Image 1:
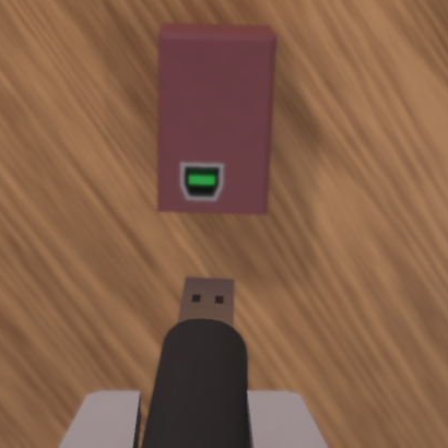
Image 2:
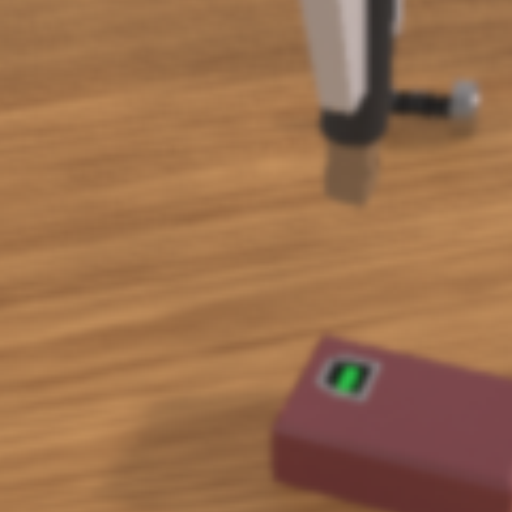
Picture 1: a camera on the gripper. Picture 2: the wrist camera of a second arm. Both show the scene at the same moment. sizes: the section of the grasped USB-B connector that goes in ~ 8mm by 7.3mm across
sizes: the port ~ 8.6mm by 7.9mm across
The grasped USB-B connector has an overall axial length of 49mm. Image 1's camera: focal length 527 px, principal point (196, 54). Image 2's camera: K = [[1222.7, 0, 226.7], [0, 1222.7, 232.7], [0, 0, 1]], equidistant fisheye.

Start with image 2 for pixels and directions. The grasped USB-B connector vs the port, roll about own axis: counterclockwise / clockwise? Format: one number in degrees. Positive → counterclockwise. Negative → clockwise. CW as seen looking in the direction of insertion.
1
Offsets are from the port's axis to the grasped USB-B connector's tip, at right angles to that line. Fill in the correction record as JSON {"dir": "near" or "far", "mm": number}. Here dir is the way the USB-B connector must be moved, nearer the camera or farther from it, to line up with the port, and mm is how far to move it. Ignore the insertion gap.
{"dir": "far", "mm": 2.1}
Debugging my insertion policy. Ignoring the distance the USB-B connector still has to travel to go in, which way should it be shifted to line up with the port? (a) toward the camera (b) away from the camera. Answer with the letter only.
b
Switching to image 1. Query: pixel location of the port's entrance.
(201, 181)
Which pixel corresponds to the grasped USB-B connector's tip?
(209, 297)
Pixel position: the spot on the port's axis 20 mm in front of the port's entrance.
(200, 223)
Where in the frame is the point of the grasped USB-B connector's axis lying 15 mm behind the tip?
(203, 366)
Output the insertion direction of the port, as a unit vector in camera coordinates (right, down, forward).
[0.02, -0.21, 0.98]
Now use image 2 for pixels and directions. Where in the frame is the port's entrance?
(347, 376)
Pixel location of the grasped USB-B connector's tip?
(350, 192)
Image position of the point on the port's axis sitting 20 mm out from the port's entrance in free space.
(348, 296)
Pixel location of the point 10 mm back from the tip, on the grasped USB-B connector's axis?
(353, 139)
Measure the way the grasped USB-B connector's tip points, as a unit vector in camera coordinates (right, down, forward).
[0.01, 0.82, 0.57]
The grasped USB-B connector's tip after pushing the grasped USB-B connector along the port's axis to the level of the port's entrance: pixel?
(349, 384)
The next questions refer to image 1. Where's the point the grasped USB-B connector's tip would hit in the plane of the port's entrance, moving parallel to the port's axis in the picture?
(209, 178)
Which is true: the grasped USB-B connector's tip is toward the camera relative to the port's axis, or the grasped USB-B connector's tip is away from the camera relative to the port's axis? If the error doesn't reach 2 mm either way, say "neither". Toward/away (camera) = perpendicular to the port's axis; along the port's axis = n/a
neither
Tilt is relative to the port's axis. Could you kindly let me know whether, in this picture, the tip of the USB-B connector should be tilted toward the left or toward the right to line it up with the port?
The tip should be tilted toward the left.
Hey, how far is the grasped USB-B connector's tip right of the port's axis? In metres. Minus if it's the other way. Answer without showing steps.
0.0019
